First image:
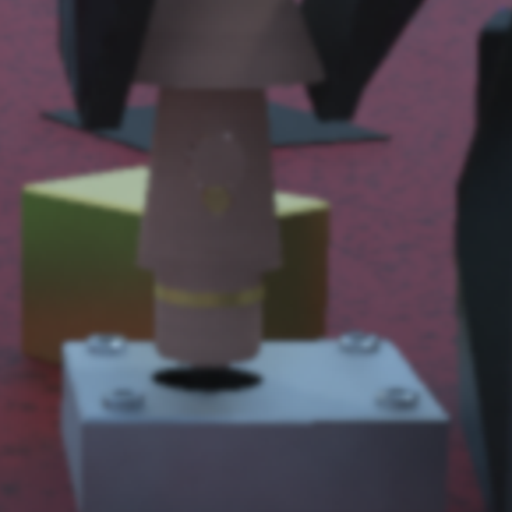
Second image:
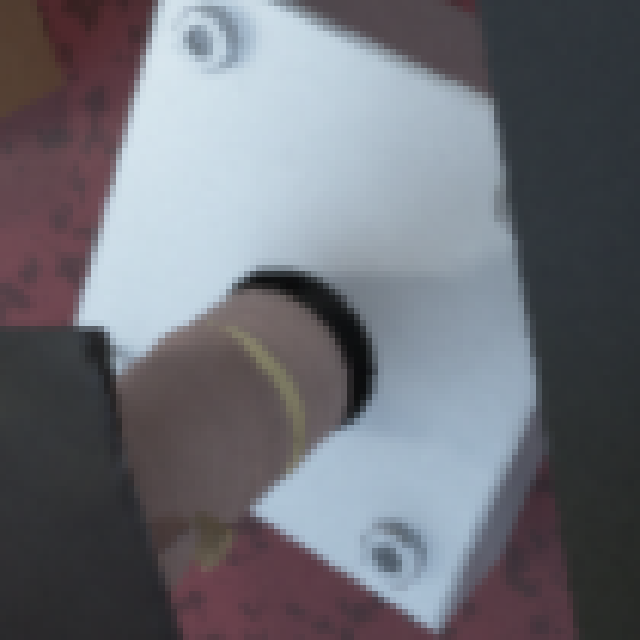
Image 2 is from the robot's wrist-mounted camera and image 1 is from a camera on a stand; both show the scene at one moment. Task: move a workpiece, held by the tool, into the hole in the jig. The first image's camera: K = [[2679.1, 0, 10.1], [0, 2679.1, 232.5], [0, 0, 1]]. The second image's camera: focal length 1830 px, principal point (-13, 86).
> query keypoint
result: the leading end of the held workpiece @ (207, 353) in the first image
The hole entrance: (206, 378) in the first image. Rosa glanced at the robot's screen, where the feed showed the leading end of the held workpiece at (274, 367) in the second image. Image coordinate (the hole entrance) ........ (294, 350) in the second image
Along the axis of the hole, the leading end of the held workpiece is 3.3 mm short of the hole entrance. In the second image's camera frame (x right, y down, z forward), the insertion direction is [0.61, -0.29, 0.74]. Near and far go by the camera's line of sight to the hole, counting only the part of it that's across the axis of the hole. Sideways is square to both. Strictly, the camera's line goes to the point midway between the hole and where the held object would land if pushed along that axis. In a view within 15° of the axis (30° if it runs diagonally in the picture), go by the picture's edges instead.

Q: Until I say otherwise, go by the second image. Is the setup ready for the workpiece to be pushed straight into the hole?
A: Yes. It's lined up and straight, so push it straight in.
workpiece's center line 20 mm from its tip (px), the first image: (210, 201)
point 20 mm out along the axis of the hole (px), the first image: (209, 226)
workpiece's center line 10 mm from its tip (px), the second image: (210, 419)
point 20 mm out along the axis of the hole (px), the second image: (164, 458)
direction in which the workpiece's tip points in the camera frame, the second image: [0.61, -0.29, 0.74]
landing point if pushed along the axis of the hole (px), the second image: (294, 350)
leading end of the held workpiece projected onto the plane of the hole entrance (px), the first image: (206, 378)
